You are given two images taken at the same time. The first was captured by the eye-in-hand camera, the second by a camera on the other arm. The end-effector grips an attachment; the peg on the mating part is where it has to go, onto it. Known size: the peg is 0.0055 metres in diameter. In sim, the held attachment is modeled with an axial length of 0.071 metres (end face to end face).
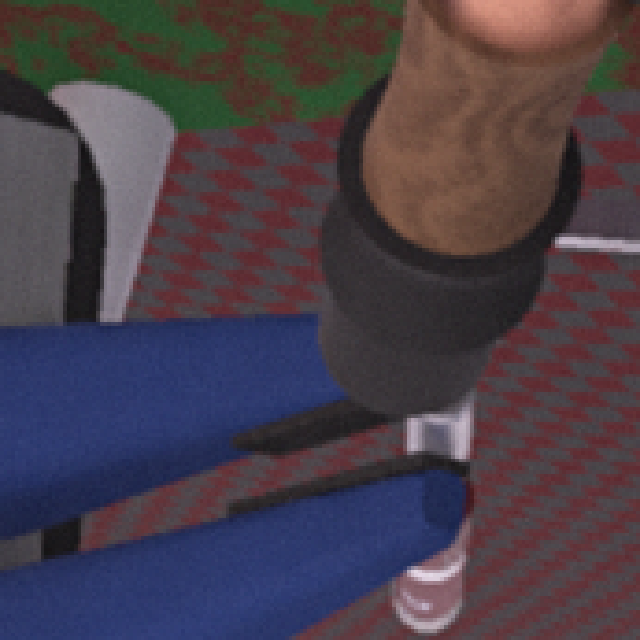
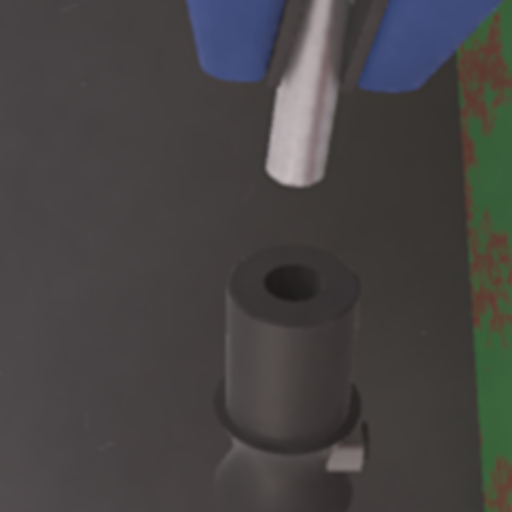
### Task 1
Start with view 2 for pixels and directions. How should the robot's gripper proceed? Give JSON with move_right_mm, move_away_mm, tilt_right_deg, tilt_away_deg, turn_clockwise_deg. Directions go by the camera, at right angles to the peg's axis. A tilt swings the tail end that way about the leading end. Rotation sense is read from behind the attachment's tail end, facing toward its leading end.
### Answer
{"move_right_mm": -1.6, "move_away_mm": 3.0, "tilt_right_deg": -5, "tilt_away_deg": -7, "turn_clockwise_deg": 0}
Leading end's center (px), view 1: (404, 338)
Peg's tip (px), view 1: (442, 389)
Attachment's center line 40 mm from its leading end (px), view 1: (484, 87)
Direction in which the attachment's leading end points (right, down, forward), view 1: [-0.03, 0.34, 0.94]
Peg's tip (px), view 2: (294, 174)
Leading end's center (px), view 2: (293, 282)
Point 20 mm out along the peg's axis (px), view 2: (268, 343)
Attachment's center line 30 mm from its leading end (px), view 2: (282, 488)
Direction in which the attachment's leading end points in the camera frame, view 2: [-0.05, -0.75, -0.66]
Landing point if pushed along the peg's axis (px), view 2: (308, 191)
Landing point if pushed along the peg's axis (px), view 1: (403, 374)

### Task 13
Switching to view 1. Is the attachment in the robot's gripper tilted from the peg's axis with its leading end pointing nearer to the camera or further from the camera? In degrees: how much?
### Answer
Nearer, 6°

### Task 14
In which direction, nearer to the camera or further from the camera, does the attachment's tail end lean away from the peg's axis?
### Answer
Further
